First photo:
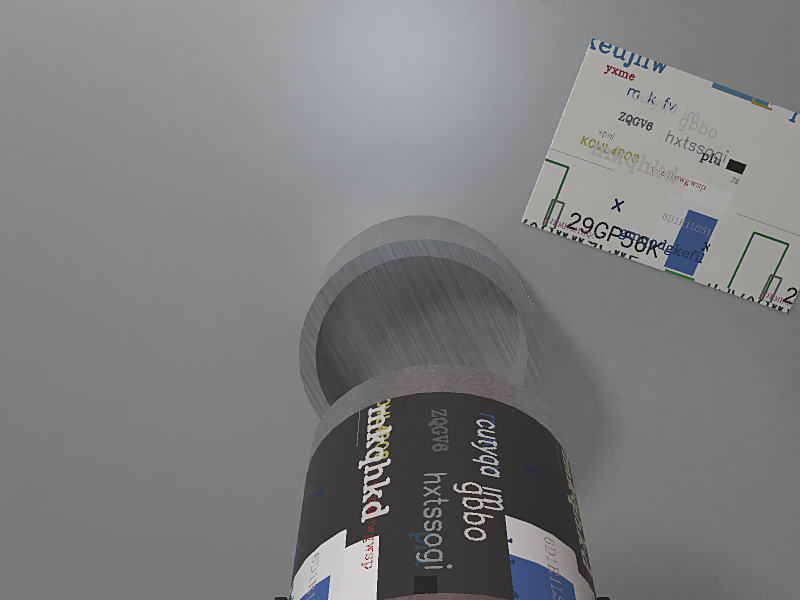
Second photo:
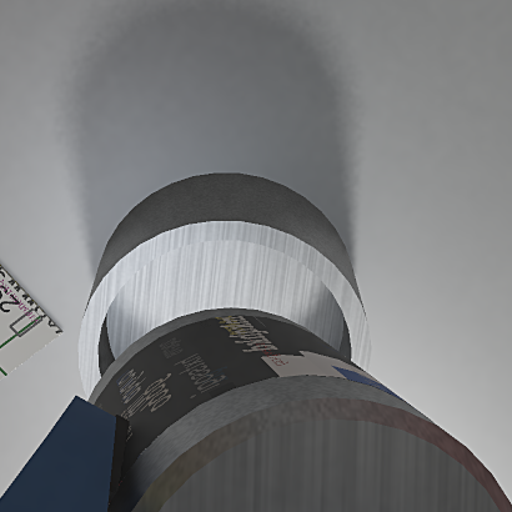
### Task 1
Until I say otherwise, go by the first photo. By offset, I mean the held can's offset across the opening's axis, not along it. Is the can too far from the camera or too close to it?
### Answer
Too far from the camera, by 5 mm.
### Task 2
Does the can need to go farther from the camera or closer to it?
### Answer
Closer to the camera, by 5 mm.
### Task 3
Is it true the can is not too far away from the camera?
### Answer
No
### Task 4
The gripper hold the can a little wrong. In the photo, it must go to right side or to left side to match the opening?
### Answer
Left side
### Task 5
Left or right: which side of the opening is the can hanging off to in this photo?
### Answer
right
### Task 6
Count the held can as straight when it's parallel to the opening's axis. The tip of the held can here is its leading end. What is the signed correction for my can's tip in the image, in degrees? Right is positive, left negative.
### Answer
-2°
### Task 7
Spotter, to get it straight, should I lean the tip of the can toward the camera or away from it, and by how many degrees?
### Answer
Away from the camera, 19°
